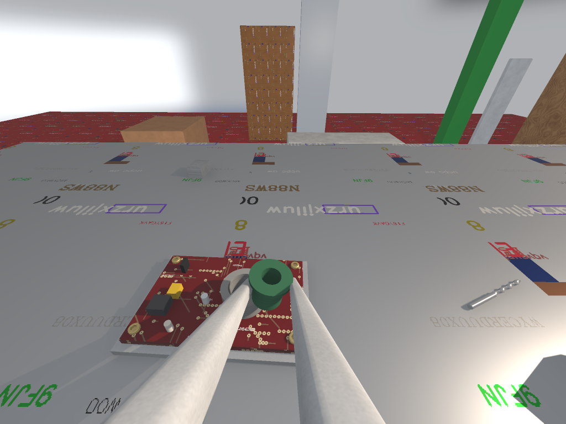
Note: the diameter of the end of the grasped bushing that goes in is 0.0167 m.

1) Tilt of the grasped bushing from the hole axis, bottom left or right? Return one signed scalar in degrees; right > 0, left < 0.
-9
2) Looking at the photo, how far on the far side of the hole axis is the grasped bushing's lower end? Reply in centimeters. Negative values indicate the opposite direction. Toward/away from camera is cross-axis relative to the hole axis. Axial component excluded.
-1.1
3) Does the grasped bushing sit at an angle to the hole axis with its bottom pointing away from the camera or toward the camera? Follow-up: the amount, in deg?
away, 3 deg
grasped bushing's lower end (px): [266, 296]
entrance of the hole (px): [243, 285]
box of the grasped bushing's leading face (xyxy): [251, 283, 281, 310]
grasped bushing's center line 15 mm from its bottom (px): [270, 279]
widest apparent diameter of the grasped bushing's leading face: 30 px
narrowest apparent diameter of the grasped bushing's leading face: 27 px
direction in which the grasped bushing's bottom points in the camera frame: [-0.17, 0.80, 0.58]
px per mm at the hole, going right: 1.8
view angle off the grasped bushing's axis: 33 deg
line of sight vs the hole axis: 38 deg
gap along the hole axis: 0.2 cm
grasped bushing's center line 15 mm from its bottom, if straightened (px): [265, 278]
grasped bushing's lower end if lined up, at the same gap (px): [242, 283]
